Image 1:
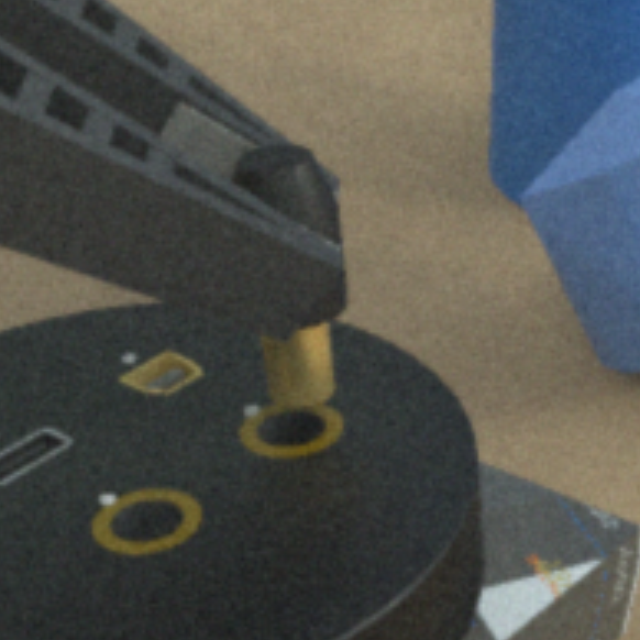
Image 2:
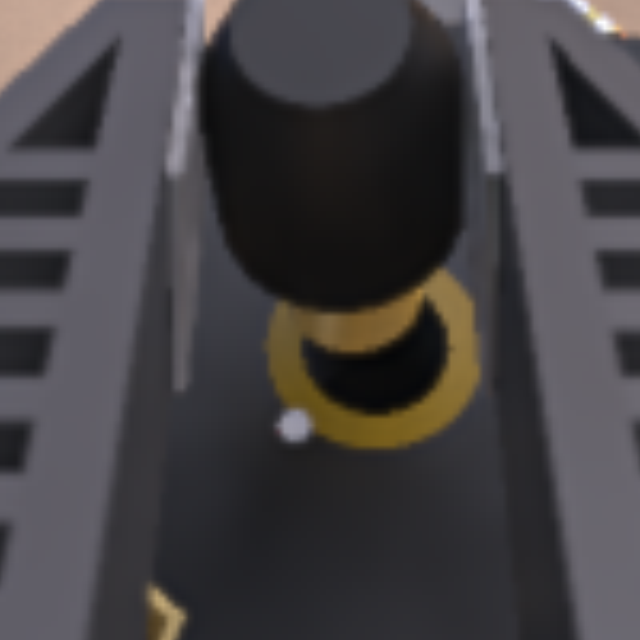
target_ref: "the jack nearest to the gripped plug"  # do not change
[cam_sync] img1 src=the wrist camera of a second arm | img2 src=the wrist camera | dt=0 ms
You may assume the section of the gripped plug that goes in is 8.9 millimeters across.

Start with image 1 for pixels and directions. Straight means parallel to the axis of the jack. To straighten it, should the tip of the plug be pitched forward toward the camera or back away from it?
The tip should be pitched back away from the camera.

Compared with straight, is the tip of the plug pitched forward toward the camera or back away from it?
The tip is pitched forward toward the camera.

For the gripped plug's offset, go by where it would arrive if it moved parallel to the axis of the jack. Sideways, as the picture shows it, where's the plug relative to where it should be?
Too far right

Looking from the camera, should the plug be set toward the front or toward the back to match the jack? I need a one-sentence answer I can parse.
It should be set toward the front.

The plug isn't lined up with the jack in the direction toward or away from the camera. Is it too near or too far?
Too far
